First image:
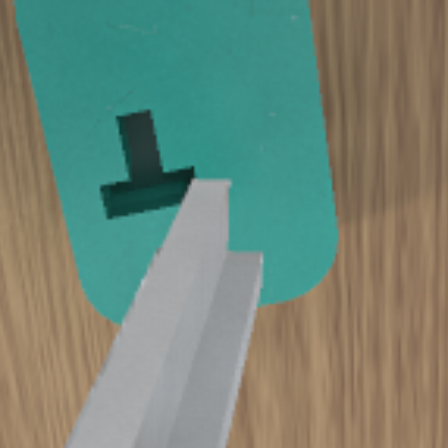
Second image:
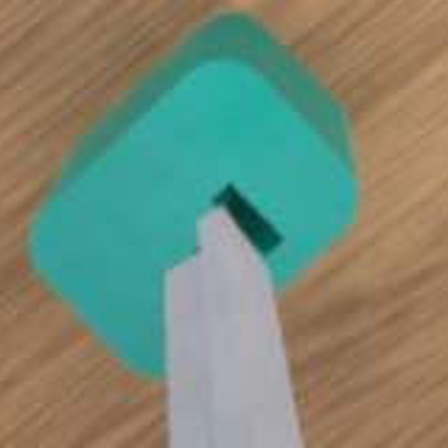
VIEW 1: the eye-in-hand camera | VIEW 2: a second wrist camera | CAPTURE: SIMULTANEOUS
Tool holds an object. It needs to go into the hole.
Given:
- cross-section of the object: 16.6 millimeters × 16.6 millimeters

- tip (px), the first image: (210, 232)
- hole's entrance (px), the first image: (143, 162)
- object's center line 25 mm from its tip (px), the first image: (188, 291)
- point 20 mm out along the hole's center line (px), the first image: (142, 187)
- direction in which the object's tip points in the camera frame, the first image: [0.16, -0.53, 0.83]
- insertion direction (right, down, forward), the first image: [0.00, -0.47, 0.88]
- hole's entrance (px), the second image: (229, 236)
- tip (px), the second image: (208, 260)
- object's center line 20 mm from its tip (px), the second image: (216, 335)
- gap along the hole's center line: 30.1 mm
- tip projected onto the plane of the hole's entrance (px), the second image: (220, 184)
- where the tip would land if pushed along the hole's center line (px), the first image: (203, 189)

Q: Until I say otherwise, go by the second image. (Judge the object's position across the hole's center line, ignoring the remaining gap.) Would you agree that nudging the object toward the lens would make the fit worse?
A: Yes

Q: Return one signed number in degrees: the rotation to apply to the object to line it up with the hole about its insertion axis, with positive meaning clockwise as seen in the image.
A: -12

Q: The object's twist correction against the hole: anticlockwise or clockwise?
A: The twist correction is anticlockwise.

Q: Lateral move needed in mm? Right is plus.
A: 3.5 mm

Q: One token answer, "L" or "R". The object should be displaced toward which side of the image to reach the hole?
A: R

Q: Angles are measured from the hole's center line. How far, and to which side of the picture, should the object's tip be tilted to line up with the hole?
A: 9° to the right

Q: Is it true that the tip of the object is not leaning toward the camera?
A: No

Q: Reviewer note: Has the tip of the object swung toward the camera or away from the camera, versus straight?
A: The tip has swung 4° toward the camera.
